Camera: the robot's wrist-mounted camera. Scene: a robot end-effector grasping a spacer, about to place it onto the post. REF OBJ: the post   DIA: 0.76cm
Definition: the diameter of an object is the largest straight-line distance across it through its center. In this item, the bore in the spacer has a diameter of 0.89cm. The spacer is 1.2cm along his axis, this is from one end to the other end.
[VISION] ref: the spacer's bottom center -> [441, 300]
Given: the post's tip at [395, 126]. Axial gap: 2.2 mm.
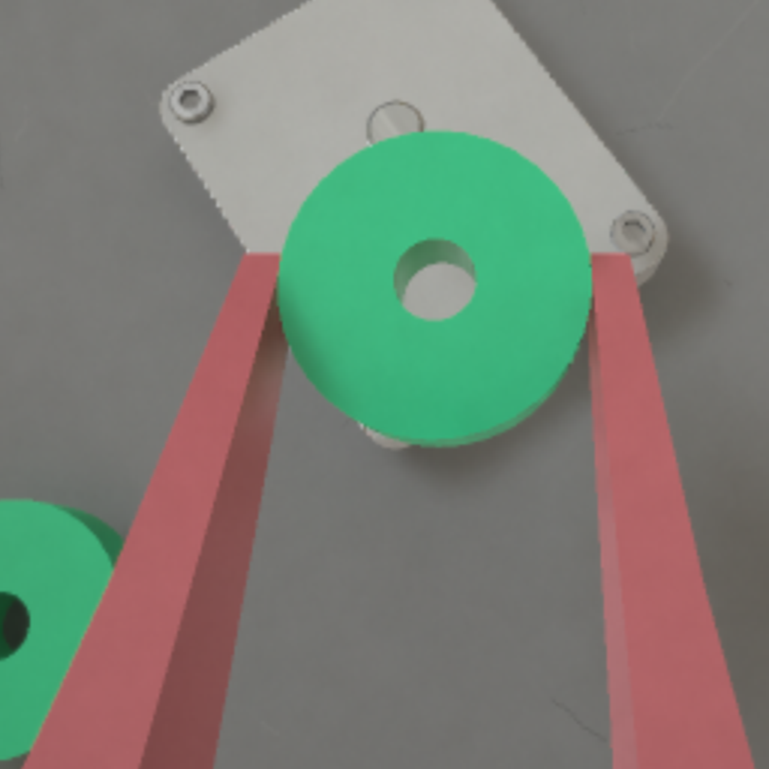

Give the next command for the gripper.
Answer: Swing the spacer's top 2.7 degrees farther from the camera, pivoting on its bottom. Move the spacer 23.9 mm farther from the camera. Then push it straight on.
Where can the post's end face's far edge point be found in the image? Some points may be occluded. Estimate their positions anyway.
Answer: [389, 104]
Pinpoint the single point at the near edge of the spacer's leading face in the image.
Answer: [479, 441]
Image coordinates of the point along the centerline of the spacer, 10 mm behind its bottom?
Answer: [436, 283]
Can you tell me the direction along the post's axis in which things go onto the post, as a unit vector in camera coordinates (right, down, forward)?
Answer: [0.00, 0.33, 0.95]
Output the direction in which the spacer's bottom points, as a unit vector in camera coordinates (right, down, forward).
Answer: [0.00, 0.28, 0.96]
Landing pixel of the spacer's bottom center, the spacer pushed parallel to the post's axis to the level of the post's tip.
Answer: [443, 304]
